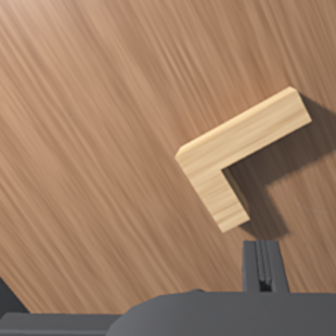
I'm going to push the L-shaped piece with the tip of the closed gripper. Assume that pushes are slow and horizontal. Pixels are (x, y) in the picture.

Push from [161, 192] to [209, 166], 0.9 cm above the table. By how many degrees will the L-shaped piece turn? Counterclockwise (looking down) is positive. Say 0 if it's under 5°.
0
